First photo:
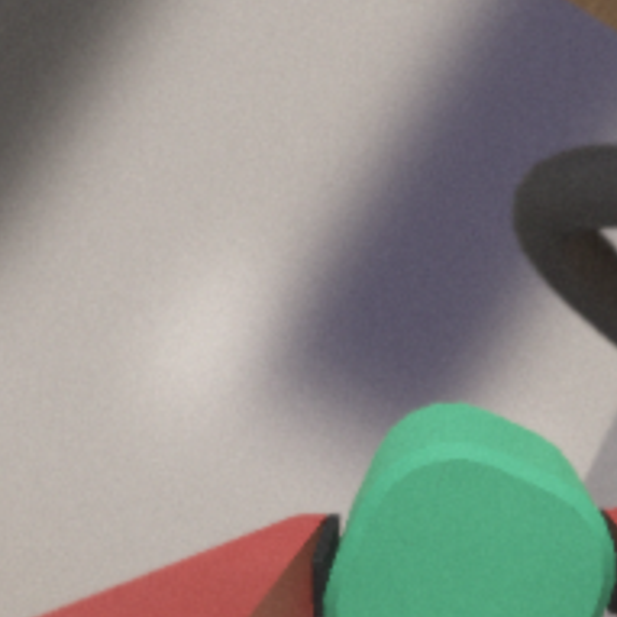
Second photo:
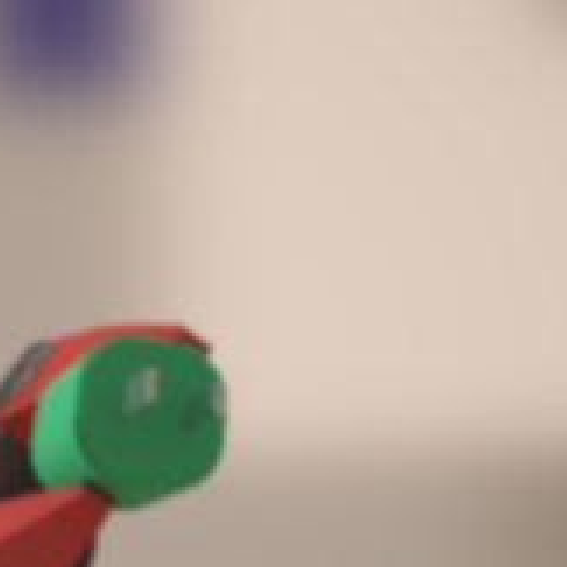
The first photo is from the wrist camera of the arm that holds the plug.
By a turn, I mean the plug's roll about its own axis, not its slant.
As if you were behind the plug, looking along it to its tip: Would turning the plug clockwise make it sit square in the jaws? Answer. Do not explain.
no
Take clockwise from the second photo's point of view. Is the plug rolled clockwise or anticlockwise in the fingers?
anticlockwise
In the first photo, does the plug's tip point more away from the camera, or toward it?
away
